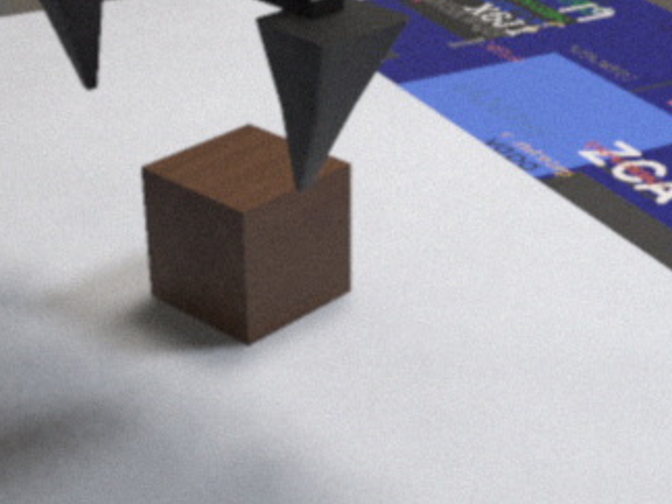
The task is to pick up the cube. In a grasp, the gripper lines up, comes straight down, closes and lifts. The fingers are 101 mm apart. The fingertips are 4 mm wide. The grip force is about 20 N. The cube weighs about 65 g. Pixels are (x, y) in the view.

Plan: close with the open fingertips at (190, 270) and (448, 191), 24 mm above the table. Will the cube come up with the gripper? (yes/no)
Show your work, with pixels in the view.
Way in: clear.
The fingers overlap it by 24 mm from their tips.
Width at the pads: 52 mm
Once gripped, the pads press on it about 10° from head-on.
Weight: about 65 g
Center of mass: (248, 230), 14 mm horizontally from the middle of where it's gripped
The pads can hold that.
Answer: yes
